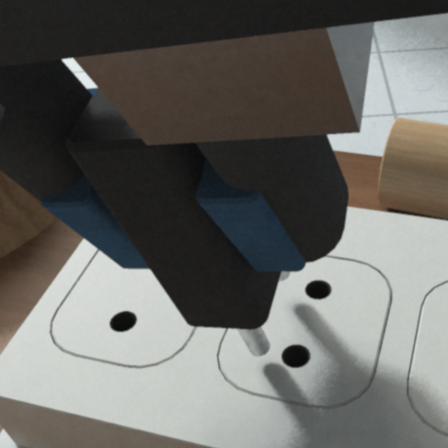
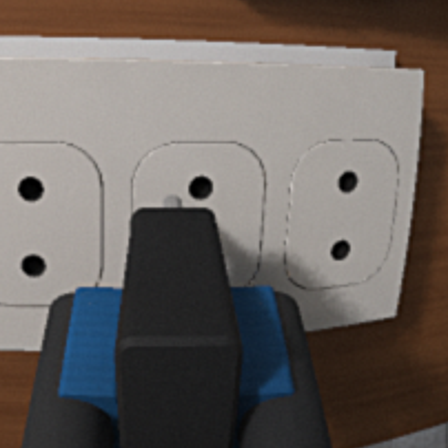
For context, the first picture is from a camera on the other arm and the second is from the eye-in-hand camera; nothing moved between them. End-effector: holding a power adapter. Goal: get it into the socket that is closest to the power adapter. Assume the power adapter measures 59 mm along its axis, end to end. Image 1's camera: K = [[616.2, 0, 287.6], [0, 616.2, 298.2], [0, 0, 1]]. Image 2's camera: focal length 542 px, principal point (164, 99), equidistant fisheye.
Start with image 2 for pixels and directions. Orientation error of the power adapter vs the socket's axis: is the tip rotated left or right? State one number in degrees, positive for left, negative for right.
-10
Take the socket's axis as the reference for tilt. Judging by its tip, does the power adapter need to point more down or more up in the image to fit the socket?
down
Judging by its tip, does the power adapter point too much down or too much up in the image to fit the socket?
up
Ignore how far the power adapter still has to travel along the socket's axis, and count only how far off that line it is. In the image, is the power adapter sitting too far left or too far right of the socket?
Left
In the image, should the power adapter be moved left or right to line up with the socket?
Right
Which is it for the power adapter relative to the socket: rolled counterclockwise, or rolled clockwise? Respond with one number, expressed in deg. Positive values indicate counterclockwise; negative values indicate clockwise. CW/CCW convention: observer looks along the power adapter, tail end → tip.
2
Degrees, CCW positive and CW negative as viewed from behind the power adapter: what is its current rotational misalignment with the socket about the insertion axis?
2°
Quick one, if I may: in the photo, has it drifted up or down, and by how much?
Down, 1.7 mm
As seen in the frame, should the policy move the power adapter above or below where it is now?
Above
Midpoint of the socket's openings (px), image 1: (307, 321)
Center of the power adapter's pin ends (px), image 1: (271, 310)
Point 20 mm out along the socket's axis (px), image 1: (304, 255)
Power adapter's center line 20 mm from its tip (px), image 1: (242, 249)
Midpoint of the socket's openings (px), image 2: (199, 225)
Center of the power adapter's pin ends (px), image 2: (172, 239)
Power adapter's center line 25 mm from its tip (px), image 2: (173, 298)
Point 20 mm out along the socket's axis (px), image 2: (222, 255)
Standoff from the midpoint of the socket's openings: 3.9 mm
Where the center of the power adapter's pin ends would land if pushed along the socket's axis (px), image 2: (168, 234)
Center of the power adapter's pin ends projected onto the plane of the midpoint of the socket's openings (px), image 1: (272, 321)
